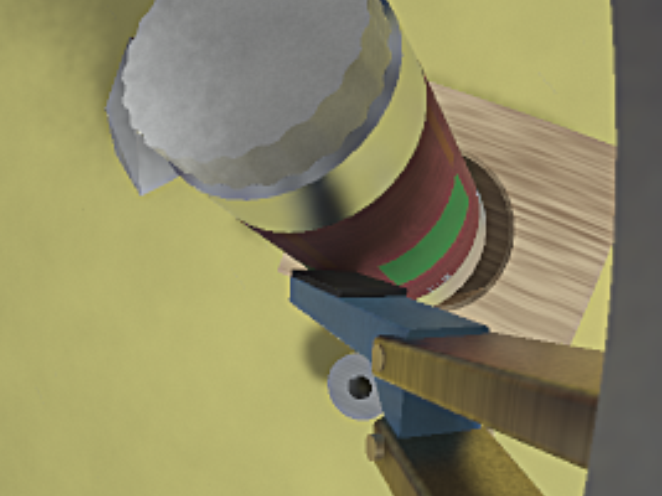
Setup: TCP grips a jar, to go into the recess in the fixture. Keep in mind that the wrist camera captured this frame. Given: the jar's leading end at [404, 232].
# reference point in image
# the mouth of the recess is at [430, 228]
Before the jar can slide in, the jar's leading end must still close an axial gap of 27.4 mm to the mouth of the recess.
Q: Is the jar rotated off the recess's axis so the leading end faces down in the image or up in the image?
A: down
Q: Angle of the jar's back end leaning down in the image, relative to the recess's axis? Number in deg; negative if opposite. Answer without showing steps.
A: -21.0
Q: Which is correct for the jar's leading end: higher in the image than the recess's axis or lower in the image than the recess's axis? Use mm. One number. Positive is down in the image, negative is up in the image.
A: 0.5
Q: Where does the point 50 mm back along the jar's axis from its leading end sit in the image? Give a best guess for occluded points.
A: [353, 171]
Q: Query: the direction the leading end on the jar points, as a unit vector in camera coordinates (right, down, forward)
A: [0.46, 0.36, 0.81]
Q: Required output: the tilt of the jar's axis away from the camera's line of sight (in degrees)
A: 24.5°
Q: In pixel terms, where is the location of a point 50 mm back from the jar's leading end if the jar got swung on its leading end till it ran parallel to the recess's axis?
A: [349, 240]
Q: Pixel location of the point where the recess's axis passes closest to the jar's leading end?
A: [410, 231]
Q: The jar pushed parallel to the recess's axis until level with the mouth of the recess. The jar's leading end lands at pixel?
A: [425, 229]
